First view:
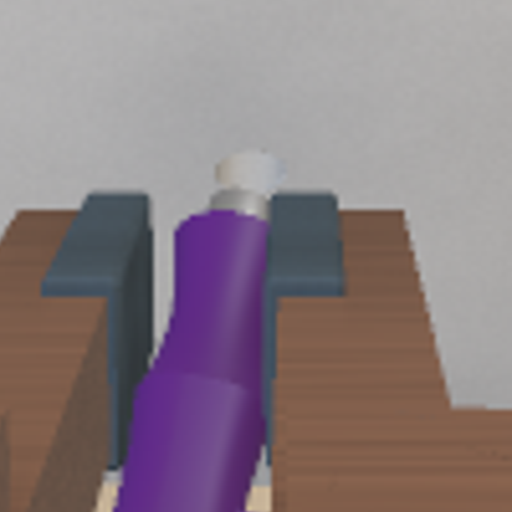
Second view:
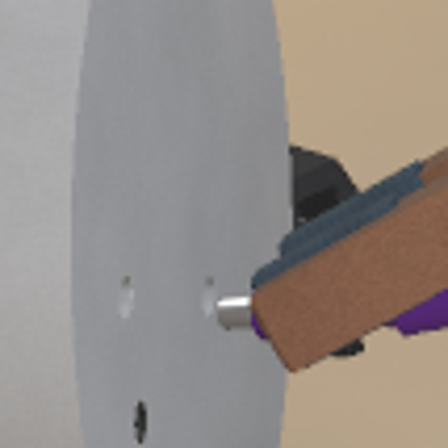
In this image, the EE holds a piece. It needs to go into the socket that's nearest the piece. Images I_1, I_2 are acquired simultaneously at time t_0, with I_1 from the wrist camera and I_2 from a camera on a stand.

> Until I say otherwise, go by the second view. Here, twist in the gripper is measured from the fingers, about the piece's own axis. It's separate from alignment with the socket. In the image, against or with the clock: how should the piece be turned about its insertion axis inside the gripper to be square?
against the clock
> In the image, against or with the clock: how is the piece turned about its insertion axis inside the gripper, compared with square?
with the clock
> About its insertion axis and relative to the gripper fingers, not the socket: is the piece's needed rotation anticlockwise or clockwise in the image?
anticlockwise
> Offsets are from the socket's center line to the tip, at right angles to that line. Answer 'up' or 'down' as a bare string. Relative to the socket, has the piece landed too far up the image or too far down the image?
down
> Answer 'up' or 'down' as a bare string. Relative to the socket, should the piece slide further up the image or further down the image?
up
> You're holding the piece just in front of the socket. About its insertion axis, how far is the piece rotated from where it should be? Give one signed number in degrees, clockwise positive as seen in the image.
+18°
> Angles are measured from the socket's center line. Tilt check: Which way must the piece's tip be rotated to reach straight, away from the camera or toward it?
The tip must be rotated 7° toward the camera.
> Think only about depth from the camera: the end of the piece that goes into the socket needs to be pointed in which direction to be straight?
Toward the camera
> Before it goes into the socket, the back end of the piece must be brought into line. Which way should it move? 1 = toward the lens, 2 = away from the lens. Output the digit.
2
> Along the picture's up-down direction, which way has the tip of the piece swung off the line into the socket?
Downward
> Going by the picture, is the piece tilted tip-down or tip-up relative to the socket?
tip-down
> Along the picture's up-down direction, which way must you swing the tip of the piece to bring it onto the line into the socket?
Upward
